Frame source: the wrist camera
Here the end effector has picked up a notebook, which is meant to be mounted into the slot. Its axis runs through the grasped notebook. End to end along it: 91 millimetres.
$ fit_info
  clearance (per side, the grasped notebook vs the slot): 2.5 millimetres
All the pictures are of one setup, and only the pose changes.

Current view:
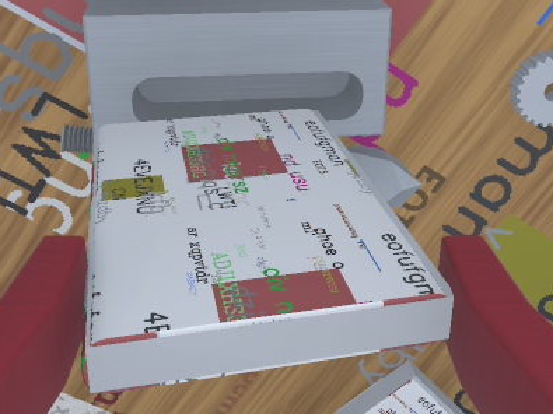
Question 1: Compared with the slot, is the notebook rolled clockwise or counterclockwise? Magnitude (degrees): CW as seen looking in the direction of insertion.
0°
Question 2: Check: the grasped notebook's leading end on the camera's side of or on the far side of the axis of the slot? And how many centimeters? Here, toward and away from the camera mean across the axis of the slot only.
far side, 0.5 cm
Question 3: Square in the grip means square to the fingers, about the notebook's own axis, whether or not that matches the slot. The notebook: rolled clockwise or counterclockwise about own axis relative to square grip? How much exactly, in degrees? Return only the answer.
0°
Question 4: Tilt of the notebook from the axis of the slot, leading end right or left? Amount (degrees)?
left, 6°
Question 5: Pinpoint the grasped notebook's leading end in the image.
[209, 133]
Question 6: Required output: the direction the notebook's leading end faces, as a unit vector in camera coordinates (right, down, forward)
[-0.20, -0.33, 0.92]

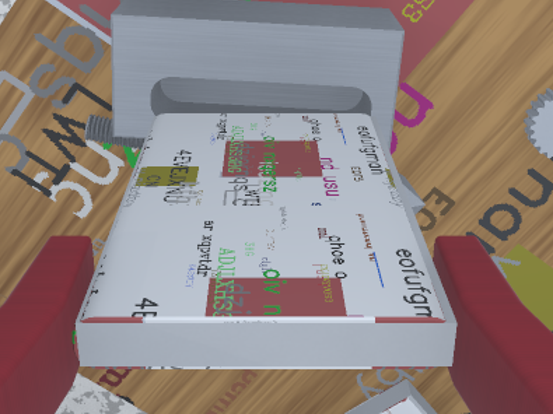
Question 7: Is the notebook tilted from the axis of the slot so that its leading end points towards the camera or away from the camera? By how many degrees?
towards, 1°
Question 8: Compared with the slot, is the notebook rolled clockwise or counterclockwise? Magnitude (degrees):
counterclockwise, 3°
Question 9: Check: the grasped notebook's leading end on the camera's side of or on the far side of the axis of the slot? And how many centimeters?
far side, 0.1 cm
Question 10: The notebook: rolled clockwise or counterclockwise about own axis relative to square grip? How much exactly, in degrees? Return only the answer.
0°
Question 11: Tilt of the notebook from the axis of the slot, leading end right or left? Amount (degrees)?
left, 1°
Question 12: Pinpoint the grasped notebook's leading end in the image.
[263, 130]
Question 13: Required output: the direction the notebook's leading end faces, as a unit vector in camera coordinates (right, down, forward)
[0.00, -0.34, 0.94]

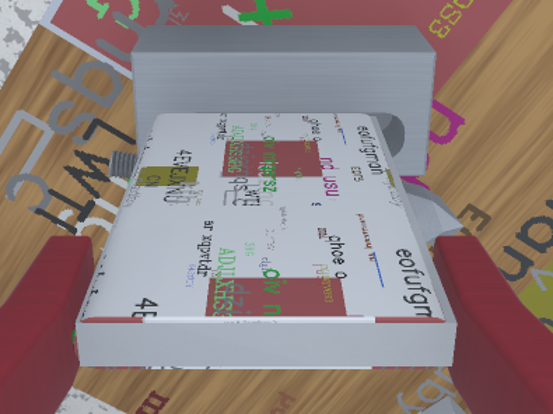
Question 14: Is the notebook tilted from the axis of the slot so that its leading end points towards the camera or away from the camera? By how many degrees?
0°
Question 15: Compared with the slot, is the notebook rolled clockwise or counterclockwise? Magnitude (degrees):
0°
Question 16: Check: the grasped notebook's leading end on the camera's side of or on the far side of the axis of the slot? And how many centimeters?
camera's side, 0.6 cm
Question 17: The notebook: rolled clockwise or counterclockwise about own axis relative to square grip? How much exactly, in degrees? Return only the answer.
0°
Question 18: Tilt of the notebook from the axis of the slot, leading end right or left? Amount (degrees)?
0°
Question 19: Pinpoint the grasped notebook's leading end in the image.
[263, 130]
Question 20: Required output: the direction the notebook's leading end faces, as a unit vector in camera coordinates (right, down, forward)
[0.00, -0.34, 0.94]

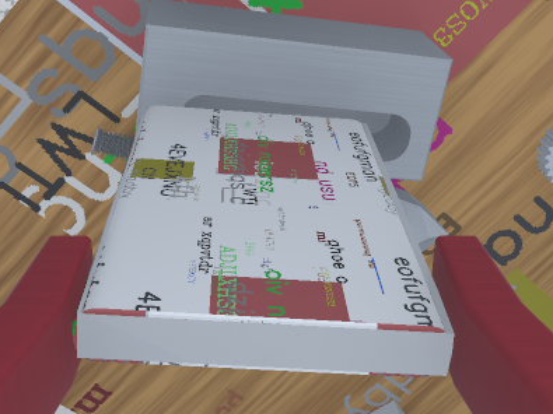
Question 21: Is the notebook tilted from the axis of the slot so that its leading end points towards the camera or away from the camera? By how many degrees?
away, 1°
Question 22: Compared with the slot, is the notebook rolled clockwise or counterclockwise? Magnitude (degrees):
counterclockwise, 3°
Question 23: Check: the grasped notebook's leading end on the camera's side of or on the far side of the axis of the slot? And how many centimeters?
camera's side, 0.5 cm
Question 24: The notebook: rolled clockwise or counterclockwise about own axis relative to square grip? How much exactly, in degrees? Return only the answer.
clockwise, 5°
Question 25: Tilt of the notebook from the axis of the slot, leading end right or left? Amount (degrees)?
right, 4°
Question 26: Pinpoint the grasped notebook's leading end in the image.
[254, 129]
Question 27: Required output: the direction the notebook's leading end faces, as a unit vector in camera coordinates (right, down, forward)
[-0.03, -0.34, 0.94]

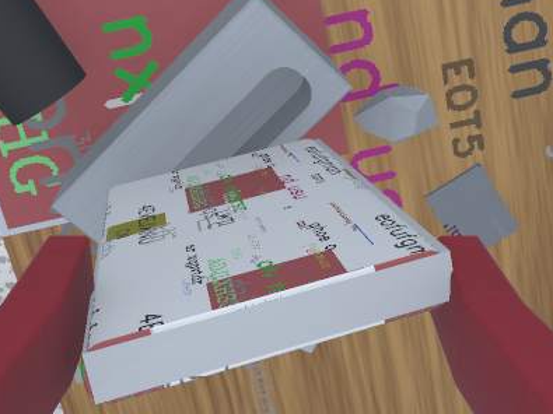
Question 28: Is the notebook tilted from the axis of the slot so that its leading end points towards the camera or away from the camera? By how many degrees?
away, 7°
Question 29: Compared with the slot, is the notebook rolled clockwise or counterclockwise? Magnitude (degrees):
clockwise, 35°
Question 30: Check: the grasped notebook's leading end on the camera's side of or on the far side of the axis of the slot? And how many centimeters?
far side, 0.4 cm
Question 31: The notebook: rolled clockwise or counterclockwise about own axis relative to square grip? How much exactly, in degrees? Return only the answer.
counterclockwise, 12°
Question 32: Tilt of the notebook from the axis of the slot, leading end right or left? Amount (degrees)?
left, 6°
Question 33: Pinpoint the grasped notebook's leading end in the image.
[216, 179]
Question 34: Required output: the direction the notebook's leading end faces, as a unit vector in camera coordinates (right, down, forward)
[-0.18, -0.14, 0.97]
